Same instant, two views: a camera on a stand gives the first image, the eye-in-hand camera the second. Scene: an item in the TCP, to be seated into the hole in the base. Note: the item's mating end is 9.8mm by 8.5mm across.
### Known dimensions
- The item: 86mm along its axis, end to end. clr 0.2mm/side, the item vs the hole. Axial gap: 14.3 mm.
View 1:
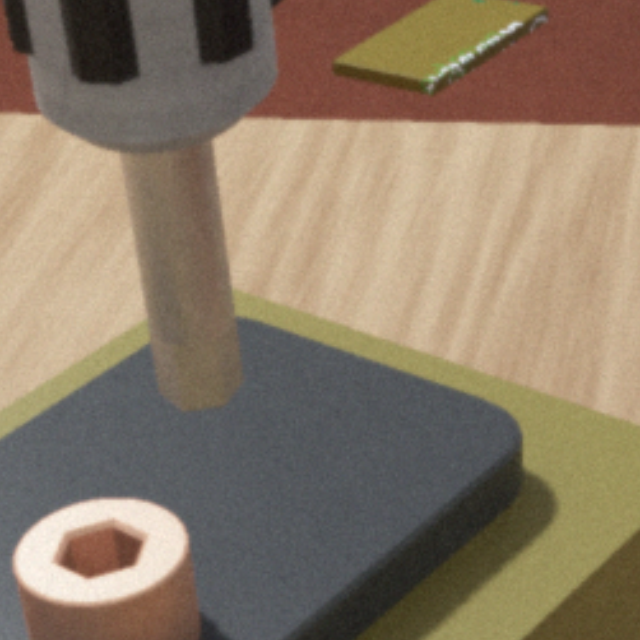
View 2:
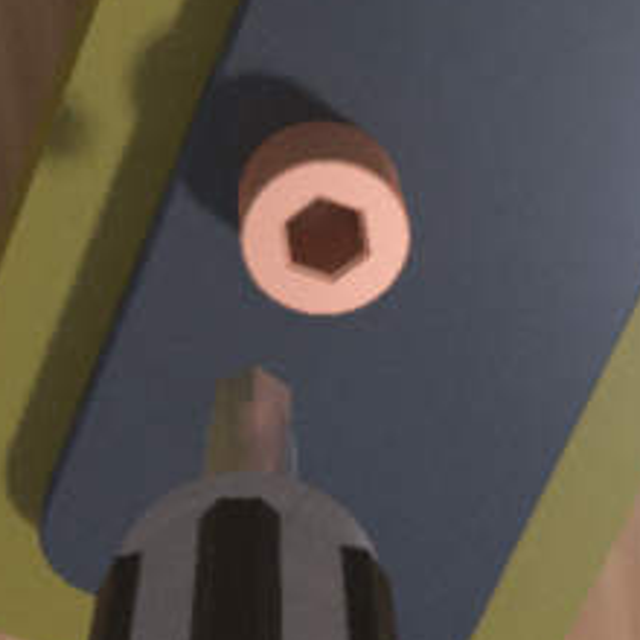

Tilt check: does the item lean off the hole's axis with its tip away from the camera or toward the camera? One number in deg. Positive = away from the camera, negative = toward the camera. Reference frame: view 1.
5
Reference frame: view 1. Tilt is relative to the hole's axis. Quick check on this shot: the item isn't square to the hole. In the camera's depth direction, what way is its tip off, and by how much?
Away from the camera, 5°
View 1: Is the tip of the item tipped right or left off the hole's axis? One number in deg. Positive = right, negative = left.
1
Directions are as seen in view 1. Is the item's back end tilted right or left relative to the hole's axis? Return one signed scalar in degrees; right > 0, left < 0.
-1
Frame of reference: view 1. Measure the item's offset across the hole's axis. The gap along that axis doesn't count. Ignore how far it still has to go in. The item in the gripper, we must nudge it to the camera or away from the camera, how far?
To the camera, 8 mm.
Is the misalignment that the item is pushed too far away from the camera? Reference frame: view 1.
Yes
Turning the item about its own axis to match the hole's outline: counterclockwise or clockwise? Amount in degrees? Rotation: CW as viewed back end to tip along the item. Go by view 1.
14 deg counterclockwise
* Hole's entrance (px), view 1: [100, 548]
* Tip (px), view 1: [202, 390]
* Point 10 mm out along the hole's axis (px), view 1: [88, 477]
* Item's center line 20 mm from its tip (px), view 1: [180, 244]
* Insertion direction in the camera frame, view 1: [0.09, 0.82, 0.56]
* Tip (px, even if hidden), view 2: [251, 402]
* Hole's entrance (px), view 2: [325, 239]
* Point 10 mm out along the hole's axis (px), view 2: [330, 277]
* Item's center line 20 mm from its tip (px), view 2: [249, 489]
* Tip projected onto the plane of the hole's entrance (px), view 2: [249, 341]
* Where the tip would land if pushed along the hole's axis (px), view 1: [215, 491]
